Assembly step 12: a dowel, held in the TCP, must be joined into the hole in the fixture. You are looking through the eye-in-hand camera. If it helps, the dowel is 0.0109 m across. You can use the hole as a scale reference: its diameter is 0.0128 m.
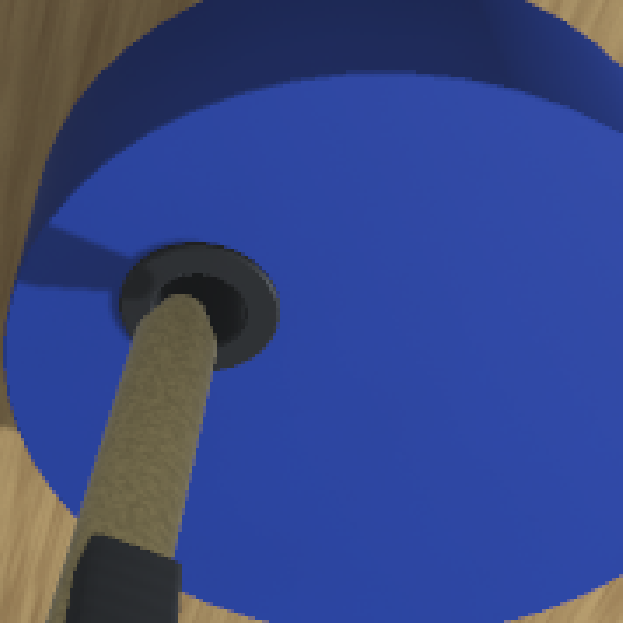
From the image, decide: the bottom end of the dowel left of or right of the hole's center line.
left

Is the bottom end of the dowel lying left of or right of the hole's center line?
left

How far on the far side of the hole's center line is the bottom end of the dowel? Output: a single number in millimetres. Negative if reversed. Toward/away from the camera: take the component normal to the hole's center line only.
-3.1
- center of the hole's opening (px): (198, 312)
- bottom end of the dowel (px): (183, 313)
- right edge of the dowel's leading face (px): (206, 316)
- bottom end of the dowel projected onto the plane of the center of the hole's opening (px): (184, 293)
